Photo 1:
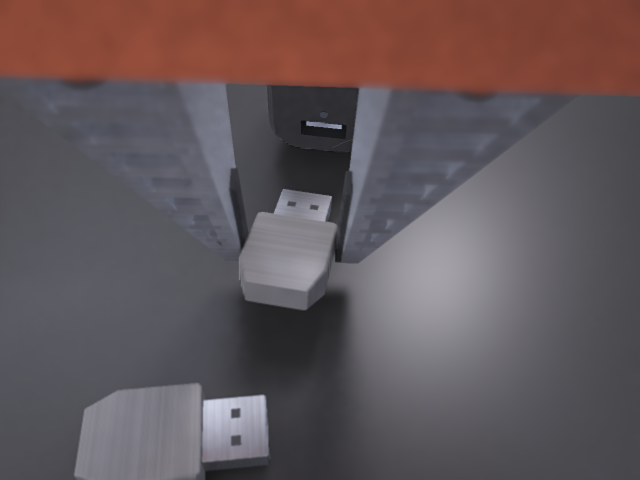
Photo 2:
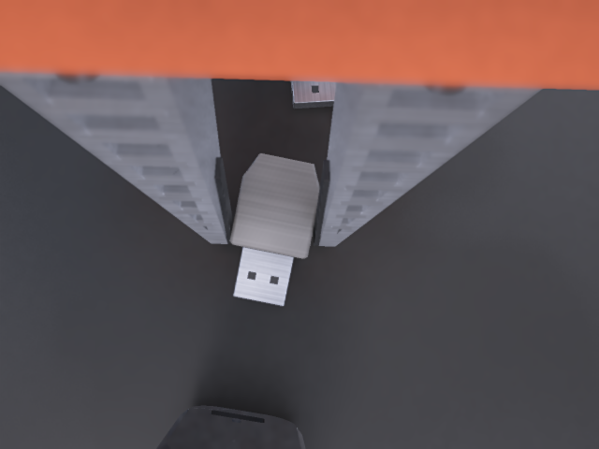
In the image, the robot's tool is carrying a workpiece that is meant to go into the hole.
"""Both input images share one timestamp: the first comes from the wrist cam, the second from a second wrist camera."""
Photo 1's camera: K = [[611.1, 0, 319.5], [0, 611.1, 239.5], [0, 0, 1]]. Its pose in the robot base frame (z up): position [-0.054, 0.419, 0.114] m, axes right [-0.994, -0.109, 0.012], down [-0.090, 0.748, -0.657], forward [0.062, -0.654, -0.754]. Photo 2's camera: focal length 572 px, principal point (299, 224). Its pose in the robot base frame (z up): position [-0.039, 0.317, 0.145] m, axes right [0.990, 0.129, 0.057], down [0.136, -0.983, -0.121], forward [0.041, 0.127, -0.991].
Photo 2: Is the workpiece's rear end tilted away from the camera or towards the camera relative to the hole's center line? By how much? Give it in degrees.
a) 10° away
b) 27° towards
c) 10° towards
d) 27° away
c
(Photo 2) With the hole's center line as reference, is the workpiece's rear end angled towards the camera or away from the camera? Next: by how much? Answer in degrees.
towards, 10°
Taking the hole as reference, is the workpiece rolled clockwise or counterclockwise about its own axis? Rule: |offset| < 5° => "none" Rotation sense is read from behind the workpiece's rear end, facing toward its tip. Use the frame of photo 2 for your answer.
none
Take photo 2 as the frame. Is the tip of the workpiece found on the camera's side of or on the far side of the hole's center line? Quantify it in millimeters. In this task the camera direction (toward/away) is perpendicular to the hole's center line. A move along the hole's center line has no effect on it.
0 mm
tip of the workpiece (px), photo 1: (306, 199)
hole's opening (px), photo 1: (323, 129)
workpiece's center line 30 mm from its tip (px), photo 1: (279, 283)
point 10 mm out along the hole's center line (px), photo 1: (317, 154)
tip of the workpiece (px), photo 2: (258, 300)
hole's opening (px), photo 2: (237, 416)
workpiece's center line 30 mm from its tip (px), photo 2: (284, 174)
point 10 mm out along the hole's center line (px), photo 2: (245, 372)
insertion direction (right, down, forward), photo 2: [-0.17, 0.98, -0.13]
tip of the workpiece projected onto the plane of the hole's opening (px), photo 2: (237, 416)
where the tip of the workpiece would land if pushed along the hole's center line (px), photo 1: (323, 129)
